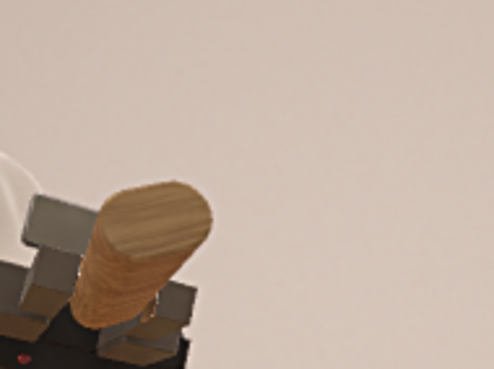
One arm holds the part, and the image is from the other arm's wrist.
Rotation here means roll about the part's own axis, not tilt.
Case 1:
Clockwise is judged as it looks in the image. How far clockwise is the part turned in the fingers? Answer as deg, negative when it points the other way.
-31
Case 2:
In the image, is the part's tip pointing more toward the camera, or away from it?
toward
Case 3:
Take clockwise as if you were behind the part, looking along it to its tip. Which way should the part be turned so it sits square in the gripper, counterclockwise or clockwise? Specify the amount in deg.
31° counterclockwise
